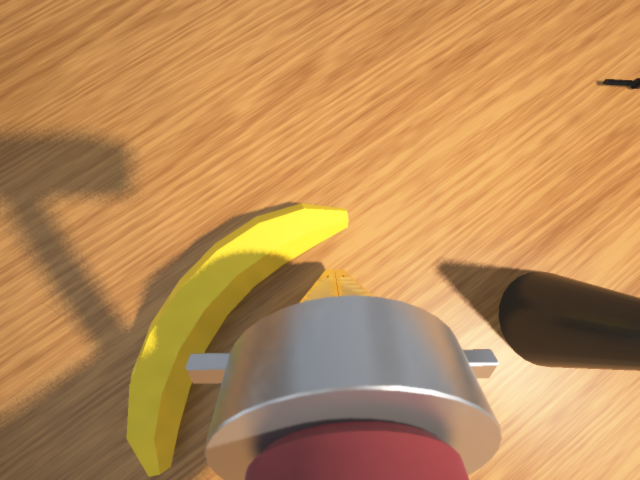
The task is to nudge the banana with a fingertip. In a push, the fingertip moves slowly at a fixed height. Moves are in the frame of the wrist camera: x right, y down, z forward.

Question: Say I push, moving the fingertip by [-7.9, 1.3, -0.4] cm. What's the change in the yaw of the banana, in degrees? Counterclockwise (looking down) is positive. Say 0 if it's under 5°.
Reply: 17

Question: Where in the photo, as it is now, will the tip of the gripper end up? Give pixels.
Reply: [165, 304]

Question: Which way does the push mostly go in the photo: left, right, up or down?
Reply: left

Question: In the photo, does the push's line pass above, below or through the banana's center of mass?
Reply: Above it
